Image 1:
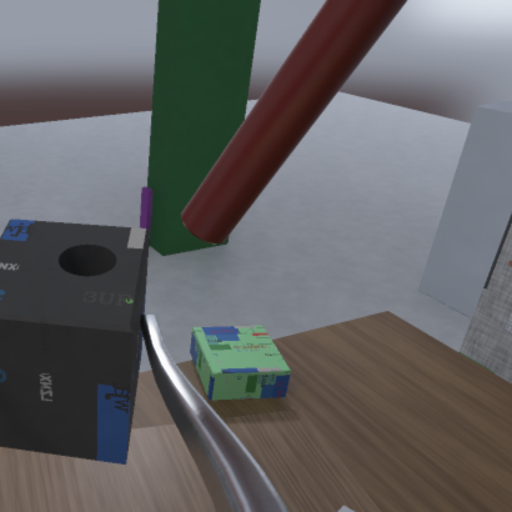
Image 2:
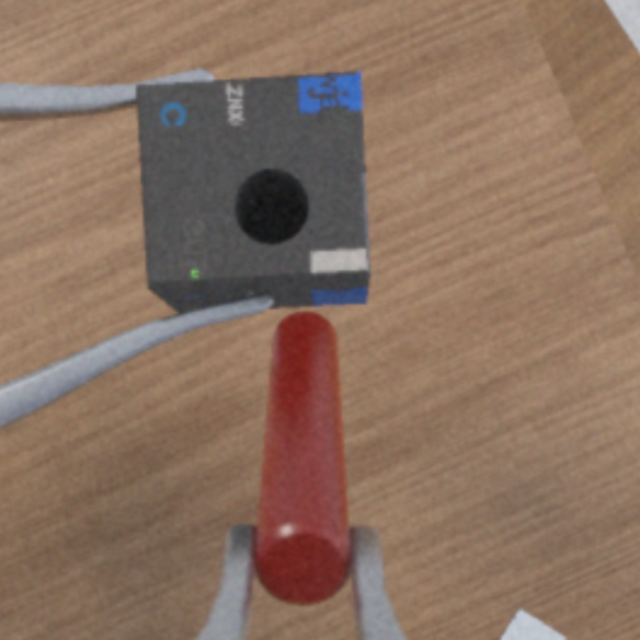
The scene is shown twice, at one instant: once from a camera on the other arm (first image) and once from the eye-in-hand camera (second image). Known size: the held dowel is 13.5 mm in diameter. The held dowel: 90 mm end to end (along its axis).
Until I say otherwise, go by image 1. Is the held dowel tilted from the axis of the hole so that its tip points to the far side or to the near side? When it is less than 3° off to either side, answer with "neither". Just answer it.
neither
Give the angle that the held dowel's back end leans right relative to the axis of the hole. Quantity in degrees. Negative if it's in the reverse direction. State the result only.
+25.7
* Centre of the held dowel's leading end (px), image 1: (201, 229)
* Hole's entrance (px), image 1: (87, 259)
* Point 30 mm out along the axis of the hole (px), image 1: (87, 157)
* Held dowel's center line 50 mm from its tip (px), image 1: (327, 53)
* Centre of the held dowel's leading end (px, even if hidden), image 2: (304, 340)
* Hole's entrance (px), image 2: (271, 206)
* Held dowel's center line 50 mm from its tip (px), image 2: (303, 444)
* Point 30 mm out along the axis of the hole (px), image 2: (261, 173)
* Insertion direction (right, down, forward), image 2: [0.04, -0.04, 1.00]
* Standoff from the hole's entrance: 8.8 mm
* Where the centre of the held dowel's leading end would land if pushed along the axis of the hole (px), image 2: (306, 344)
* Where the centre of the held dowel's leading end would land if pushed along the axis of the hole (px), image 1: (198, 256)
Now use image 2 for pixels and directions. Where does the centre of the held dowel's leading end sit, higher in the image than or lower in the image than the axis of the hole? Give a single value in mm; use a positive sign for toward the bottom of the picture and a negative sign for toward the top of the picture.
+29.3
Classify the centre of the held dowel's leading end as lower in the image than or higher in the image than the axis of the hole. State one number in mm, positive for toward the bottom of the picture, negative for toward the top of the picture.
+29.3
